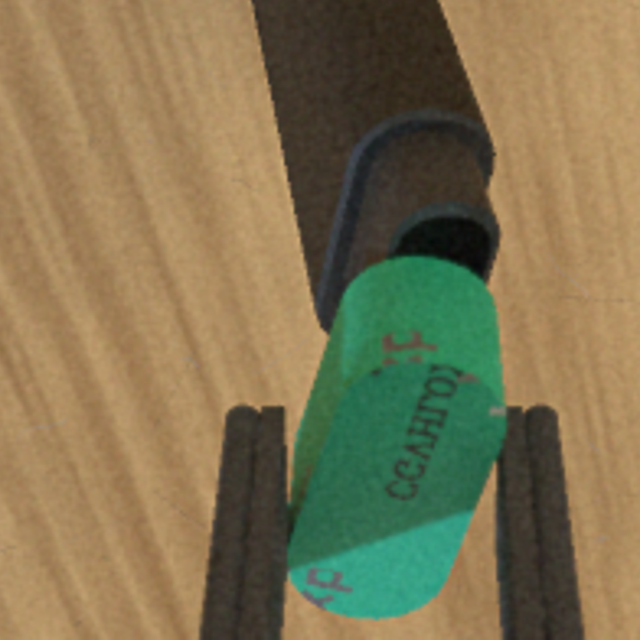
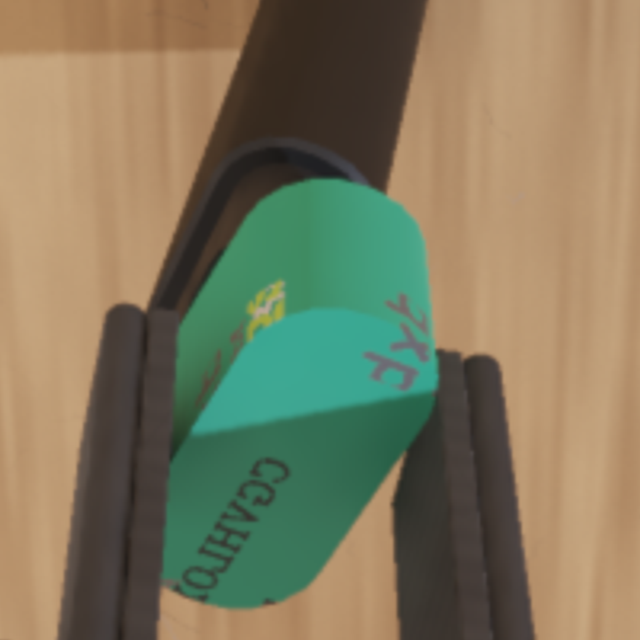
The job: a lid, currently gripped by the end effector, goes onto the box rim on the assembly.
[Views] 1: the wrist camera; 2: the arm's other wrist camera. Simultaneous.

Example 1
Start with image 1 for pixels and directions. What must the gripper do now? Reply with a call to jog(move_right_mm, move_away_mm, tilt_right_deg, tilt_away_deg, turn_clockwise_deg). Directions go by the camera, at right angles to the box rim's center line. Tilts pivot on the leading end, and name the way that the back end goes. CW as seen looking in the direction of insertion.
jog(4.6, -5.9, 10, 6, -4)
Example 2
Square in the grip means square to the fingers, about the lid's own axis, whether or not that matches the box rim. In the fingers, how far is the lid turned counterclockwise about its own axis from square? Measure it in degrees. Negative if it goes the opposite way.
-16
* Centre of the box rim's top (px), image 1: x=426, y=312
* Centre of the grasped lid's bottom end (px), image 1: x=393, y=382
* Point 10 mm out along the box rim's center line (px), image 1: x=449, y=393
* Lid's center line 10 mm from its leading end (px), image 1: x=393, y=463
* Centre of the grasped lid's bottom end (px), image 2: x=282, y=325
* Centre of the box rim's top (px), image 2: x=230, y=369
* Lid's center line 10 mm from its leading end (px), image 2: x=282, y=425
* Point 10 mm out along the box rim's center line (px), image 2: x=203, y=457
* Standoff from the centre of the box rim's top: 1.6 mm
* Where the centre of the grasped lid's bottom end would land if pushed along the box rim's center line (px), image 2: x=286, y=312
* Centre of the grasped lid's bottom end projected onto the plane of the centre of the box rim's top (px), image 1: x=390, y=370
